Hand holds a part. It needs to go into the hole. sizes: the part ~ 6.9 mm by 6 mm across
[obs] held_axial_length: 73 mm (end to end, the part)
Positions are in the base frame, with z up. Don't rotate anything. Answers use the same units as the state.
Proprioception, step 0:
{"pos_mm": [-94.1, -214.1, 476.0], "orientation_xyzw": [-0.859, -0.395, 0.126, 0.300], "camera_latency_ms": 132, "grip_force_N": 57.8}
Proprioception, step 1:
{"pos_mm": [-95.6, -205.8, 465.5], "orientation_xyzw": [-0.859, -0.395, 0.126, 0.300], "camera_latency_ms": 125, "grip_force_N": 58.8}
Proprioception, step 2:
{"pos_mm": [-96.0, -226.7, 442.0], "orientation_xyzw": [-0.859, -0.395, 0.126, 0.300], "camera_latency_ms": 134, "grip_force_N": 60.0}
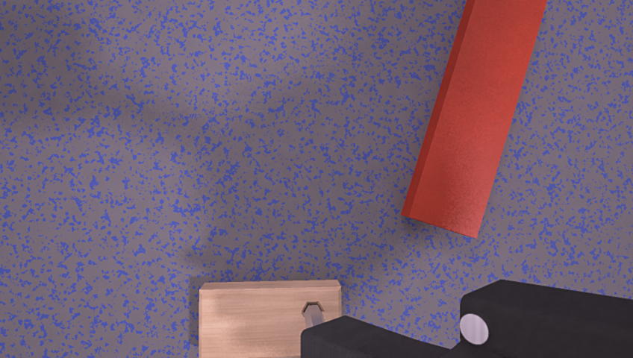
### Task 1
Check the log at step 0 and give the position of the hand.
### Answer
[-94.1, -214.1, 476.0]
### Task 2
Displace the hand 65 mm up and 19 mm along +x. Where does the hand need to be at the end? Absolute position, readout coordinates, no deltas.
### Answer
[-77.0, -226.7, 507.0]
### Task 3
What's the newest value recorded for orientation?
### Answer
[-0.859, -0.395, 0.126, 0.300]
